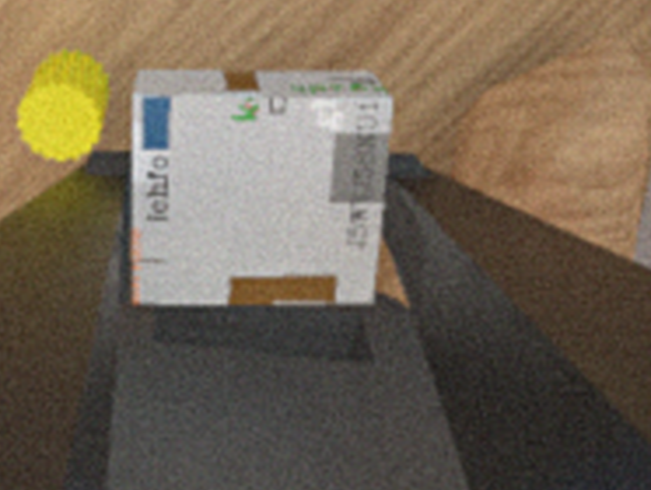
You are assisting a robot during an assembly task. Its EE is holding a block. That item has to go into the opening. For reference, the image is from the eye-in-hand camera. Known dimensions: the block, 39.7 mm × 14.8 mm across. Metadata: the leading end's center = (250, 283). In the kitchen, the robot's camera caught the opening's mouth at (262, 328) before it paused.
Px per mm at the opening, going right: 5.4
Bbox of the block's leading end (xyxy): [132, 262, 371, 303]
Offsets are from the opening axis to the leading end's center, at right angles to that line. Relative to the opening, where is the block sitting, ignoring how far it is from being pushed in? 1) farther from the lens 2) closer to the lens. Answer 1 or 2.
2
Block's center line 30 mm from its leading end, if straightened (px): (285, 127)
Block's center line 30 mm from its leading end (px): (258, 120)
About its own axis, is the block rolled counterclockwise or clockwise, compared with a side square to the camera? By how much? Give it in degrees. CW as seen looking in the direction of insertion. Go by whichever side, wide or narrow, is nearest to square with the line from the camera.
Counterclockwise, 6°
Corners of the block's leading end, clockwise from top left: (136, 262), (355, 262), (371, 303), (132, 303)
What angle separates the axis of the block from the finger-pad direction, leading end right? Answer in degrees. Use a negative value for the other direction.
0
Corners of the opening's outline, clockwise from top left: (155, 291), (360, 314), (374, 363), (152, 339)
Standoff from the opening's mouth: 13.6 mm
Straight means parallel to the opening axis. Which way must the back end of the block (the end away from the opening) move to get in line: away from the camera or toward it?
Toward it
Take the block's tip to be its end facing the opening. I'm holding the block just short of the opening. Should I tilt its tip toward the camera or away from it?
Away from the camera.
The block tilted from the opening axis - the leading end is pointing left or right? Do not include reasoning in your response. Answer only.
Right
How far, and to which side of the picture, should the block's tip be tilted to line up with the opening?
9° to the left
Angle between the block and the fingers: 90°
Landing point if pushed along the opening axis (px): (235, 345)
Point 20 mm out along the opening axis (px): (285, 238)
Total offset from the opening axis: 8.3 mm
